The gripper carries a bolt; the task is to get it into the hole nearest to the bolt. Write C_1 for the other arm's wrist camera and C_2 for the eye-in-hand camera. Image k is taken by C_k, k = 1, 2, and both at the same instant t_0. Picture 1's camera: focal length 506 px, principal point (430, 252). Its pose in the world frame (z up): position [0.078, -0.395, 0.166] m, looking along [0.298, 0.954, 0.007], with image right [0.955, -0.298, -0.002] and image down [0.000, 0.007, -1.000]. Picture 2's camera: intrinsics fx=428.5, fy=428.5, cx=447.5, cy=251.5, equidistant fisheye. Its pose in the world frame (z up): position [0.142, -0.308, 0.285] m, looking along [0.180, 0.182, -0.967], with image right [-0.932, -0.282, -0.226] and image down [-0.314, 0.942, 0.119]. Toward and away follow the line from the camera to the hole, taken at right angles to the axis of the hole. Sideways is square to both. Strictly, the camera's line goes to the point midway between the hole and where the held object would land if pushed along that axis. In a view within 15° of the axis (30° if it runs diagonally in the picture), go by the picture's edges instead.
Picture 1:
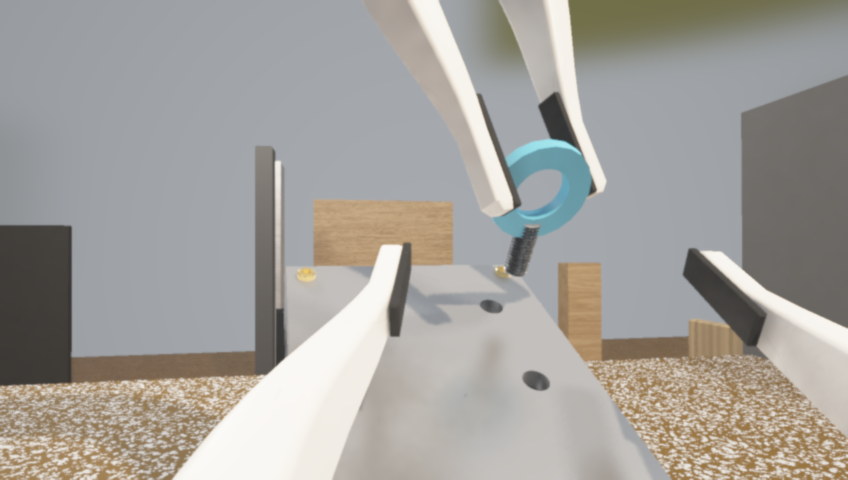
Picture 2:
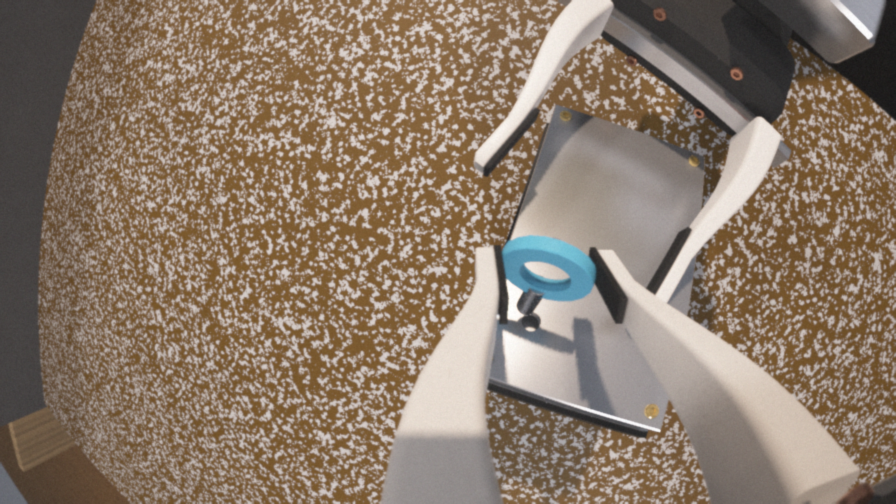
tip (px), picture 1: (515, 270)
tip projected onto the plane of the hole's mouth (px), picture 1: (505, 307)
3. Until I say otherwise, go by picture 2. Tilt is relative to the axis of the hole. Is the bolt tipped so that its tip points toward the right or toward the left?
Its tip points toward the left.
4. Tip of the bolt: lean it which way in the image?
Right
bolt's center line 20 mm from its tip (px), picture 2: (542, 277)
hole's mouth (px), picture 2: (531, 321)
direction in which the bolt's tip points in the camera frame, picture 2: [-0.06, 0.47, 0.88]
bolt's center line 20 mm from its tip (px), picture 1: (534, 205)
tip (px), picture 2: (525, 306)
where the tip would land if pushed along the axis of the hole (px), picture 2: (521, 315)
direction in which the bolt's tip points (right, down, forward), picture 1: [-0.12, 0.78, 0.61]
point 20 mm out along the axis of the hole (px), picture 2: (541, 305)
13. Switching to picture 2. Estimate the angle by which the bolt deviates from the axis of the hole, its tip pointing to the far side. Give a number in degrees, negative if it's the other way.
-8
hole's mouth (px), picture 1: (491, 306)
